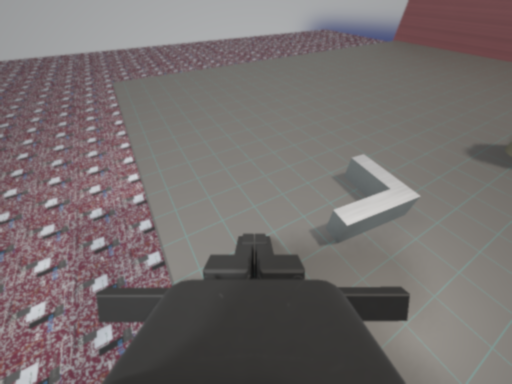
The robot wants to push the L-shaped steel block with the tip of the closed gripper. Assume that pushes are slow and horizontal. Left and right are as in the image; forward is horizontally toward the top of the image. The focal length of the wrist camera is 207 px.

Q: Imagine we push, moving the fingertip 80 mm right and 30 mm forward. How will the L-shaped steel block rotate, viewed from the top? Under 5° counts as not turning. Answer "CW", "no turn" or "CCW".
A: CCW

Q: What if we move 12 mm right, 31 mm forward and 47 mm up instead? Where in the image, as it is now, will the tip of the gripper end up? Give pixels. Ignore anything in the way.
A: (273, 165)
